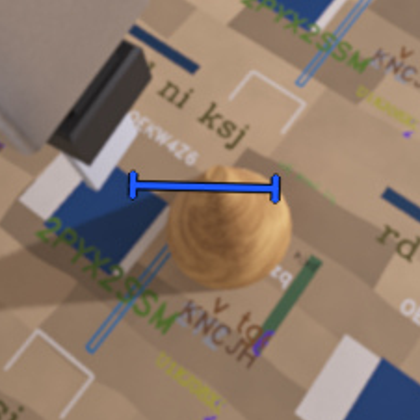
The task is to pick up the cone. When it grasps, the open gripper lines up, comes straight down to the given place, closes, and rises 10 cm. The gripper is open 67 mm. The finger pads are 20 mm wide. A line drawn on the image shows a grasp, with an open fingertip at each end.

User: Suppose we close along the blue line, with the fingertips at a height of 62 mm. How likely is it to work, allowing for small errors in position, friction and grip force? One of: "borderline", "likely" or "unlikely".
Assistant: likely
